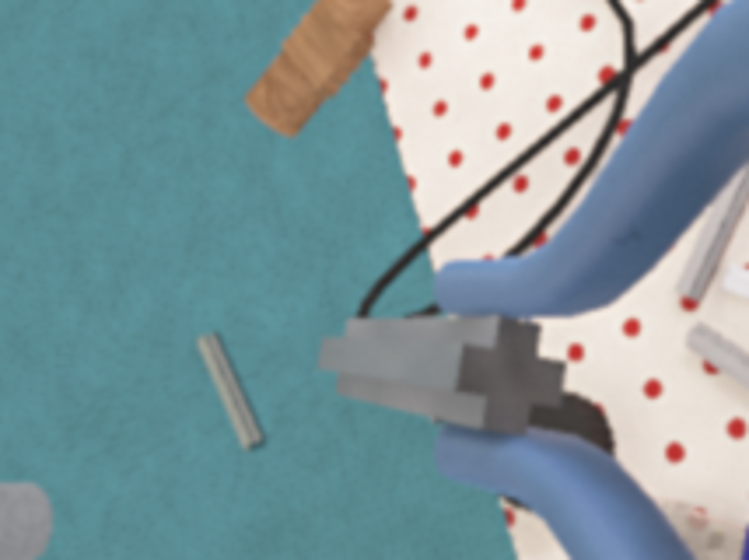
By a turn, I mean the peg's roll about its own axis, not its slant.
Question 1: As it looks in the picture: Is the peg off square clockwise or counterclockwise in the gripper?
clockwise

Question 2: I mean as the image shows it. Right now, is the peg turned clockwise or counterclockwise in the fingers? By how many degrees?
clockwise, 10 degrees
